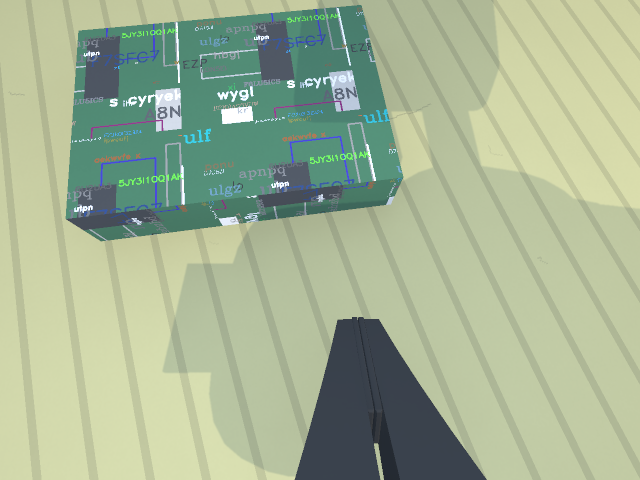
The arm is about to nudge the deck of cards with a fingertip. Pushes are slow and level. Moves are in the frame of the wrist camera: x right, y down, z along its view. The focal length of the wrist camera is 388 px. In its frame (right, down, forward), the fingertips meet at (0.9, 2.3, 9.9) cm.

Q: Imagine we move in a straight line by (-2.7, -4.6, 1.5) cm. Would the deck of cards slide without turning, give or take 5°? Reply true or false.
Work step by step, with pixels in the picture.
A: The push goes from (356, 331) to (261, 161).
In the picture, it goes mostly up.
The center of mass is at (236, 118). Projected to the push's height, it's at (234, 112).
The push's line passes through the center of mass.
Pushing up, through the center of mass, slides it with almost no turn.
Answer: true

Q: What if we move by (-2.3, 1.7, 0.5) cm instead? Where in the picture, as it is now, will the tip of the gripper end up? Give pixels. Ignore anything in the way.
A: (267, 392)
